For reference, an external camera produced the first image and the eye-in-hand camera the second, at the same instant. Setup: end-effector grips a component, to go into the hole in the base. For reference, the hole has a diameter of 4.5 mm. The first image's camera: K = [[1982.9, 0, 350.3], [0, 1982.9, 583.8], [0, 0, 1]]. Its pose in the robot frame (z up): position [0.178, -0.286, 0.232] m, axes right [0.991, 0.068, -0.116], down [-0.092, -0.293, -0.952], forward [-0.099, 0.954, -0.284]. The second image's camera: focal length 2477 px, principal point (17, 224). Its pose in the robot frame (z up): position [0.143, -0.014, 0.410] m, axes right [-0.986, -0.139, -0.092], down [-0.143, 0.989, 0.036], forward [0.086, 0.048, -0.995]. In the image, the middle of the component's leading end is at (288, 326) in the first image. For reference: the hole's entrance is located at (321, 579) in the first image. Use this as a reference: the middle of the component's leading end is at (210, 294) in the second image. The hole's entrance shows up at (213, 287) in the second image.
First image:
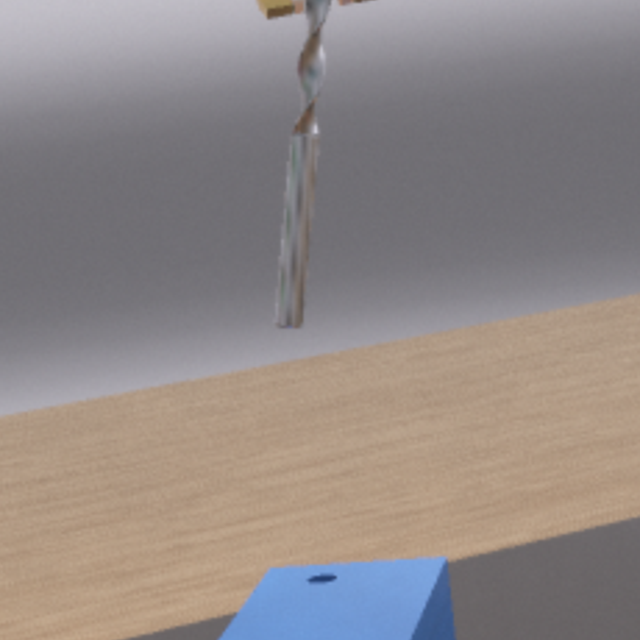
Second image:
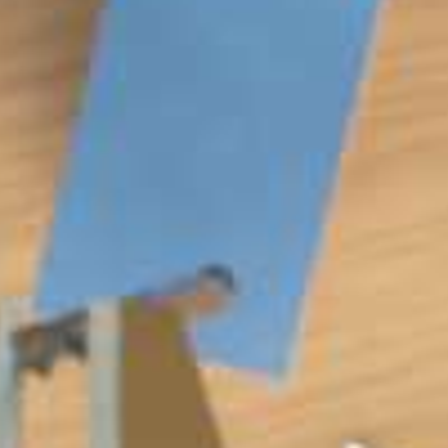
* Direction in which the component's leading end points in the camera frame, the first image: [-0.10, 0.96, 0.26]
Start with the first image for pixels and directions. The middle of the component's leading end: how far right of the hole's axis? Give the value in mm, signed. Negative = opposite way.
-0.2
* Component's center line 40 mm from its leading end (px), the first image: (313, 45)
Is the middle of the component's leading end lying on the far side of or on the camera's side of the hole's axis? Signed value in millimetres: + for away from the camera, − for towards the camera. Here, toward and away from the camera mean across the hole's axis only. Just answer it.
-1.8
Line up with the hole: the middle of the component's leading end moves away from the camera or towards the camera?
Away
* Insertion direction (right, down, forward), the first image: [0.12, 0.95, 0.28]
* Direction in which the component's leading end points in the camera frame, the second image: [0.30, -0.05, 0.95]
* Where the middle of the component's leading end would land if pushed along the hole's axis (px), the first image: (320, 582)
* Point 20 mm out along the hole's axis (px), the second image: (210, 299)
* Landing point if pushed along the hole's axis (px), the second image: (216, 270)
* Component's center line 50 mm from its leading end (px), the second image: (50, 347)
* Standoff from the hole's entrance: 39.3 mm
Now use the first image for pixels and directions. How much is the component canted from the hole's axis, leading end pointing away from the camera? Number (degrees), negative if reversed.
-1.2
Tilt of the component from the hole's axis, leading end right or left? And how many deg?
Left, 12.3°
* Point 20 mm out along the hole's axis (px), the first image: (305, 452)
